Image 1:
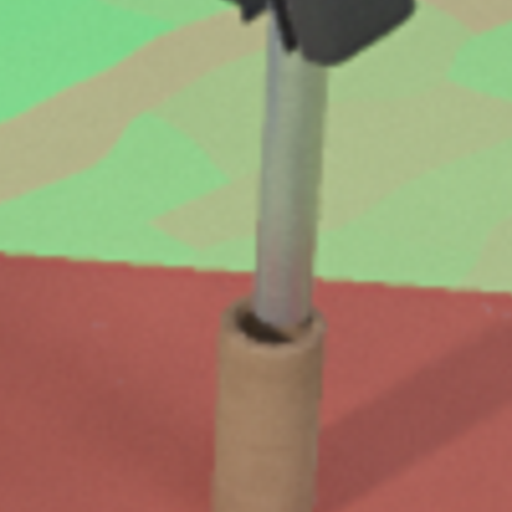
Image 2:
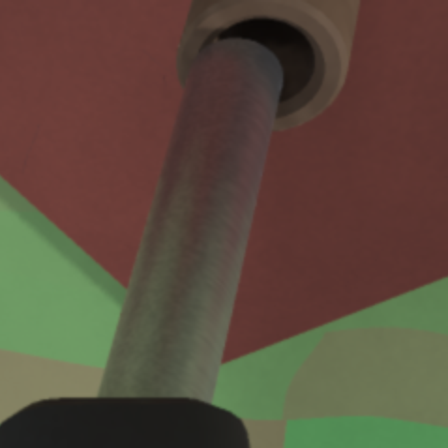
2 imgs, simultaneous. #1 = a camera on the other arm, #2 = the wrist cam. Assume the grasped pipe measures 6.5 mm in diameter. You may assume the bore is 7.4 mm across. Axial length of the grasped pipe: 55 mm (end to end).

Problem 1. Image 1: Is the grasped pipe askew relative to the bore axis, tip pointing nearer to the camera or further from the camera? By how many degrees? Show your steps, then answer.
Tip at [282, 307]
30 mm back along its center line: [297, 70]
If it were straight, that would be at [296, 69]
The difference has a component of 1.1 px nearer to the camera
At about 4.88 px/mm, that's 1.1 / 4.88 = 0.2 mm
Its back end leans asin(0.2 / 30) = 0° that way
So: 0°
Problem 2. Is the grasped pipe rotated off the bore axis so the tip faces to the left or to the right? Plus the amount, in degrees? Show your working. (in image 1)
Tip at [282, 307]
30 mm back along its center line: [297, 70]
If it were straight, that would be at [296, 69]
The difference has a component of 1.1 px to the right
At about 9.88 px/mm, that's 1.1 / 9.88 = 0.1 mm
Its back end leans asin(0.1 / 30) = 0° that way
So: 0°
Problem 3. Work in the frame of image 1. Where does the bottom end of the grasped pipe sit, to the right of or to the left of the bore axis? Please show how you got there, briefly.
Tip at [282, 307], bore at [272, 320]
Gap along the axis ≈ 0.9 mm
Pushed straight in, it lands at [282, 314]
Its miss has a component of 8.7 px to the right
Scale that way ≈ 9.11 px/mm
Offset = 8.7 / 9.11 = 1.0 mm
So: right
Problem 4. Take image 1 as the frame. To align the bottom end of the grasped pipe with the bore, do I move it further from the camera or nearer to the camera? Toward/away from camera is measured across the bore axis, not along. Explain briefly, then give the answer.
Image 1: tip at [282, 307], bore at [272, 320]
Image 2: tip at [235, 77], bore at [258, 69]
Let g be the gap along the axis, d the offset away from image 1's camera, and s the offset to the right in image 1
s ≈ 1.0 mm
In image 1 it looks 1.4 mm out along the axis: 0.81 g + 0.59 d = 1.4
In image 2 it looks -1.5 mm across the axis (right is positive): -0.64 d - 0.77 s = -1.5
Solving: g = 0.9 mm, d = 1.1 mm
So: nearer
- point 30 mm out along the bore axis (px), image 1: [285, 82]
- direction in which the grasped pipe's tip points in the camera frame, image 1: [0.00, 0.80, 0.60]
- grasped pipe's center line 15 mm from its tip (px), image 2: [197, 226]
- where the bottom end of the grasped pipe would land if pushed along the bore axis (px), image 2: [237, 69]
